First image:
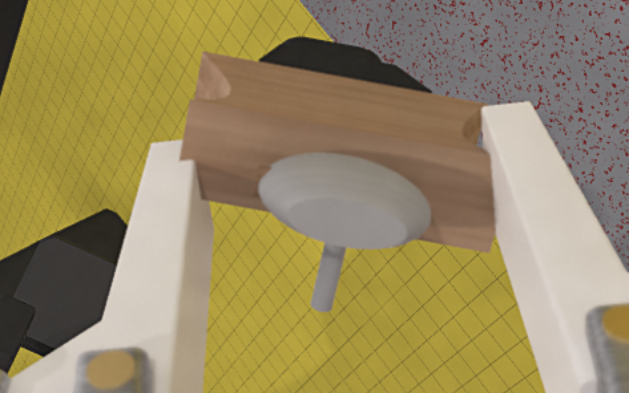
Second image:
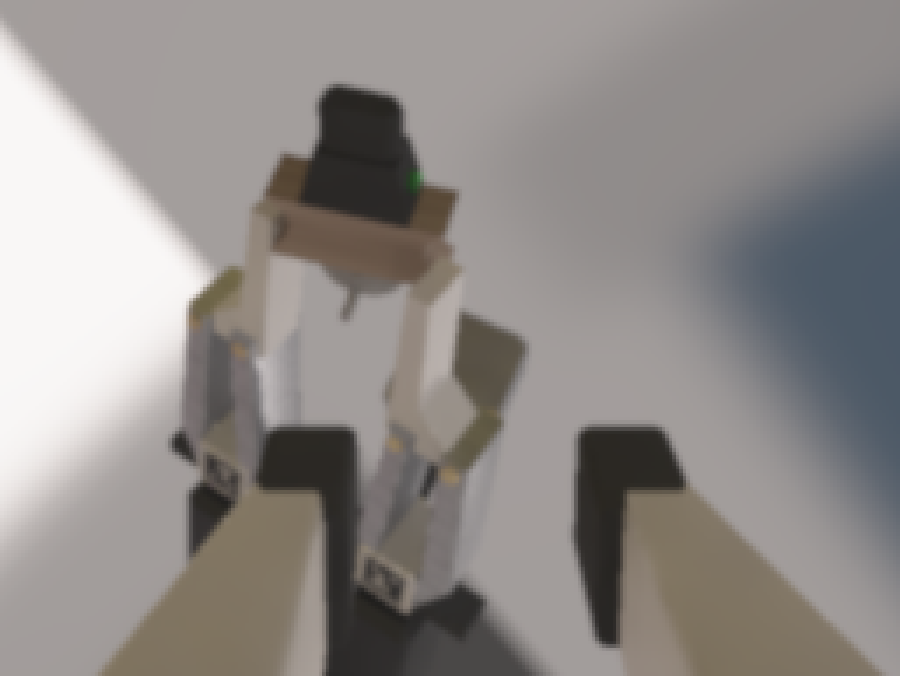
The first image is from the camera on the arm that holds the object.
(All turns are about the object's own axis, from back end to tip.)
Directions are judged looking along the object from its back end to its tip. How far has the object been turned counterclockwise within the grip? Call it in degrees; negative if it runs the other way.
-18

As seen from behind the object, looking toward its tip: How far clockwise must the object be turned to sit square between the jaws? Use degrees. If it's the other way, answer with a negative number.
-18

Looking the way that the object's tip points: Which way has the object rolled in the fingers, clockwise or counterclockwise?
Clockwise

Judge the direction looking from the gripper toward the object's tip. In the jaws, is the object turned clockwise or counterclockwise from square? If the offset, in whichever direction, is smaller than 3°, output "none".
Clockwise
